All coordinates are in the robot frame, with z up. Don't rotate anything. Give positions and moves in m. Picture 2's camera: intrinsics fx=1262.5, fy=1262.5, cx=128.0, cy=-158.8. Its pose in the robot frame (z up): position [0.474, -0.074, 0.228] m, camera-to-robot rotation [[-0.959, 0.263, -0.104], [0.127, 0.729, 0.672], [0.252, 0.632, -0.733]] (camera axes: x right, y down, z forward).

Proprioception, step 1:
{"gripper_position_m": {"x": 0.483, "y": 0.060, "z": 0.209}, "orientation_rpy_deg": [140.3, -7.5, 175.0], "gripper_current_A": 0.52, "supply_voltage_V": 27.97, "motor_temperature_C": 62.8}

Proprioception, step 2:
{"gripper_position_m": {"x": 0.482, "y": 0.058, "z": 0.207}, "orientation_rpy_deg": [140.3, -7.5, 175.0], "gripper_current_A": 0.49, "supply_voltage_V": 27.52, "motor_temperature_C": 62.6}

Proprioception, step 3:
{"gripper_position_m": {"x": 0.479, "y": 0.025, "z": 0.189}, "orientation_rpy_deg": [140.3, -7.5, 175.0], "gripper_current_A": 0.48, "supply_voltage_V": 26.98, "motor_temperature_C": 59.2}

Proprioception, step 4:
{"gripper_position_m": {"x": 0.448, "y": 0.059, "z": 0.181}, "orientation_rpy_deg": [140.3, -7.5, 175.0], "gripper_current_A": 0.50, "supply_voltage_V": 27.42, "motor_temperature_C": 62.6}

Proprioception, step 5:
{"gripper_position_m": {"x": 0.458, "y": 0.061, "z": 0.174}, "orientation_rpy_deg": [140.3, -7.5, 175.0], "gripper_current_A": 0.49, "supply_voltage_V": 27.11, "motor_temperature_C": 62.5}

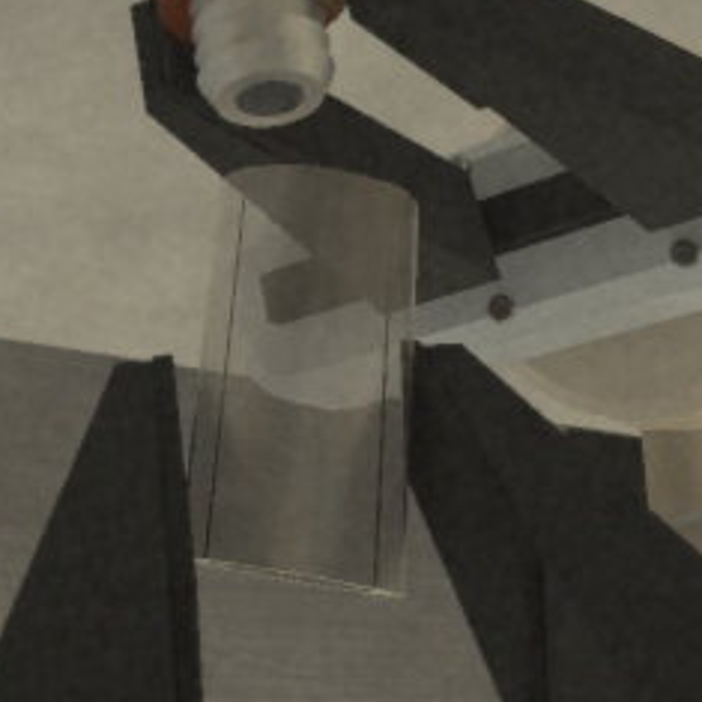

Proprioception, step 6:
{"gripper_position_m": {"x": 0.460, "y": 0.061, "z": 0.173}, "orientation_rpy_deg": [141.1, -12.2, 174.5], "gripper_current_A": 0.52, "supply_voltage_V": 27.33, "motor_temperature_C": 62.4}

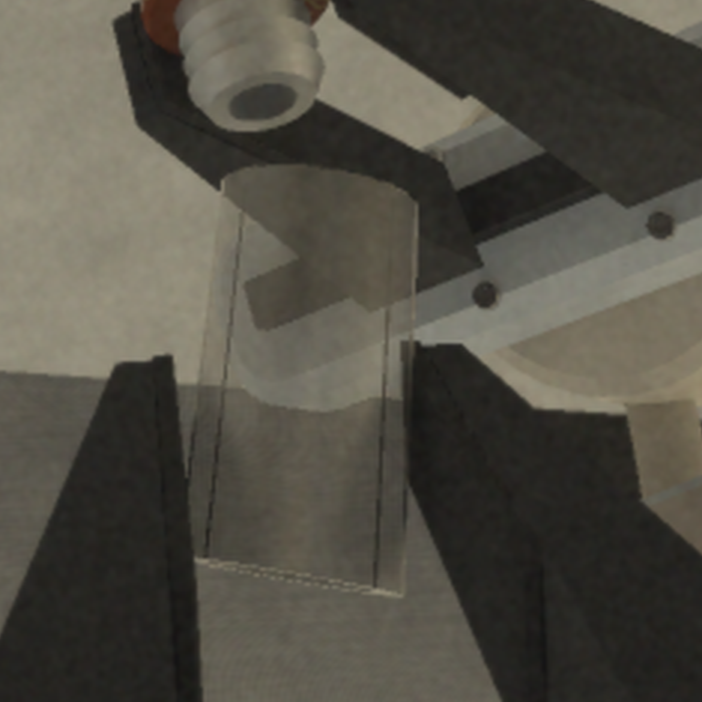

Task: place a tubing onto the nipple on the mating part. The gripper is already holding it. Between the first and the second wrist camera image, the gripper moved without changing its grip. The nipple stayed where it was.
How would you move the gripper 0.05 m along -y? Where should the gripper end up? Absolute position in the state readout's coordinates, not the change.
{"x": 0.460, "y": 0.011, "z": 0.173}
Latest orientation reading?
[141.1, -12.2, 174.5]
